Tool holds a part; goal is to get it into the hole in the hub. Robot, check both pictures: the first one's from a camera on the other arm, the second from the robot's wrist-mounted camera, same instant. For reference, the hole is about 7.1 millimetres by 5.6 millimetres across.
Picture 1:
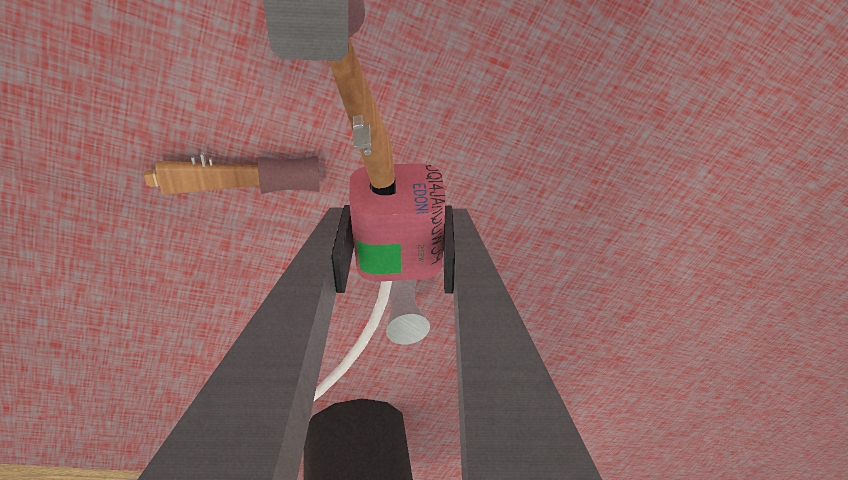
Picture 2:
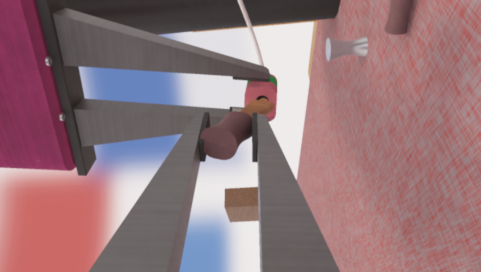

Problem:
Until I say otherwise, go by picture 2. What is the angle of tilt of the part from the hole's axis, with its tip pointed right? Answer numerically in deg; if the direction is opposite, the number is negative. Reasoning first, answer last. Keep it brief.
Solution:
Tip at [264, 103]
50 mm back along its center line: [234, 129]
If it were straight, that would be at [259, 152]
The difference has a component of 27.4 px left
At about 2.26 px/mm, that's 27.4 / 2.26 = 12.1 mm
Its tail end leans asin(12.1 / 50) = 14° that way, so its tip points right
Final answer: 14
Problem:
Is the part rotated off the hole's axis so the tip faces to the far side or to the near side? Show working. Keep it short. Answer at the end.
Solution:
Tip at [264, 103]
50 mm back along its center line: [234, 129]
If it were straight, that would be at [259, 152]
The difference has a component of 17.8 px to the near side
At about 1.88 px/mm, that's 17.8 / 1.88 = 9.5 mm
Its tail end leans asin(9.5 / 50) = 11° that way, so its tip points to the far side
Final answer: Far side
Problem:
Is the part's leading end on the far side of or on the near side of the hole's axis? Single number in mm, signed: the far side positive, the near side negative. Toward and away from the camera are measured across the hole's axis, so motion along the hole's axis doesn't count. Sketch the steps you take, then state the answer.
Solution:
Picture 2: tip at [264, 103], hole at [262, 101]
Picture 1: tip at [386, 177], hole at [385, 185]
Let g be the gap along the axis, d the offset away from picture 2's camera, and s the offset to the right in picture 2
s ≈ 1.3 mm
In picture 2 it looks 0.9 mm out along the axis: 0.44 g + 0.9 d - 0.01 s = 0.9
In picture 1 it looks 2.0 mm out along the axis: 0.79 g - 0.03 d + 0.61 s = 2.0
Solving: g = 1.5 mm, d = 0.3 mm
Final answer: 0.3
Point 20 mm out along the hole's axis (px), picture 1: [382, 110]
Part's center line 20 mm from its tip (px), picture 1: [364, 117]
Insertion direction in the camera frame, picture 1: [-0.01, 0.72, 0.69]
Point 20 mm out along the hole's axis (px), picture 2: [260, 117]
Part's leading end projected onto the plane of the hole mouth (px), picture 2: [264, 101]
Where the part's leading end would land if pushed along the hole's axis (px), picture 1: [387, 182]
